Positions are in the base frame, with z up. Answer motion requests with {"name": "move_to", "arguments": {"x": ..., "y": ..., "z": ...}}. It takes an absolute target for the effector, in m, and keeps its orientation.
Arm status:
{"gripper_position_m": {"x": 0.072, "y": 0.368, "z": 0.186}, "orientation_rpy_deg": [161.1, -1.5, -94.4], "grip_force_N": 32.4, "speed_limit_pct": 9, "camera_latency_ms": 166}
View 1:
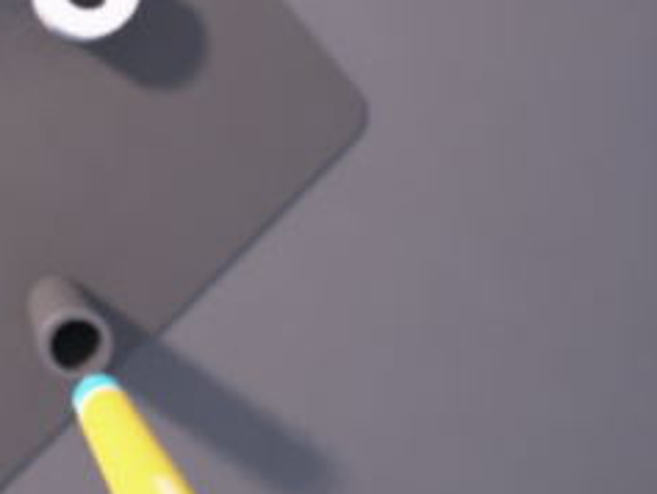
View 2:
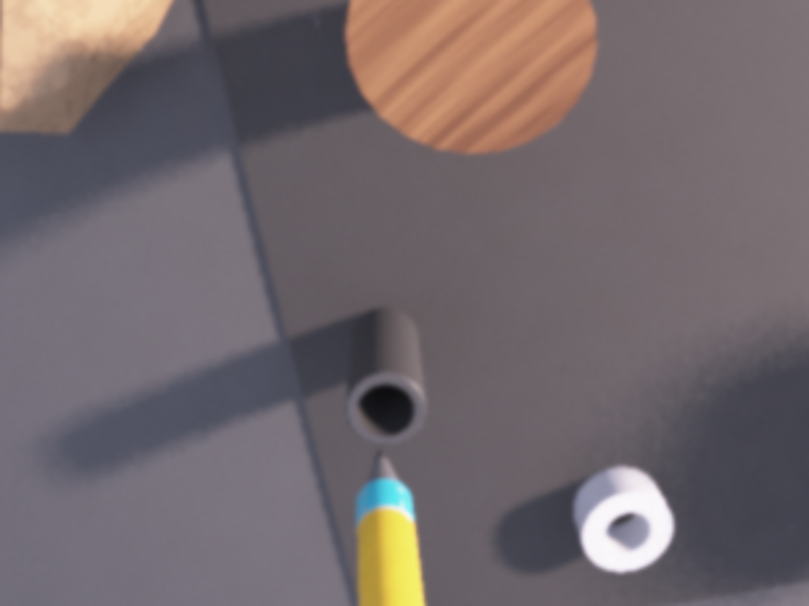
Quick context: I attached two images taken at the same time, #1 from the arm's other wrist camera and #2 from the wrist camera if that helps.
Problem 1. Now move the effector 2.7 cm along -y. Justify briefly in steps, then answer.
Now at {"x": 0.072, "y": 0.368, "z": 0.186}
Move by {"x": 0.000, "y": -0.027, "z": 0.000}
x: 0.072 + 0.000 = 0.072
y: 0.368 - 0.027 = 0.341
z: 0.186 + 0.000 = 0.186
So: {"name": "move_to", "arguments": {"x": 0.072, "y": 0.341, "z": 0.186}}
